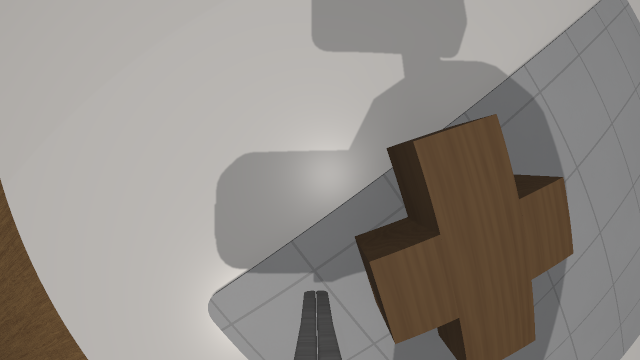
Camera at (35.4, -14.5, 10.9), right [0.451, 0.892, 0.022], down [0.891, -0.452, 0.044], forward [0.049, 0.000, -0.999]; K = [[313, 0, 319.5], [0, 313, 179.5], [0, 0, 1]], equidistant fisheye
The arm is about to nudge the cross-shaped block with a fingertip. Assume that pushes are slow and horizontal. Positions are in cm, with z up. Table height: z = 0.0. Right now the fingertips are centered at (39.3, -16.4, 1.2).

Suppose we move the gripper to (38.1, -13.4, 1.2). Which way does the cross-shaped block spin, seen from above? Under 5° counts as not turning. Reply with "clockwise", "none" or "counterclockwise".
clockwise

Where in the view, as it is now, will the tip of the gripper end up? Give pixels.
(382, 227)
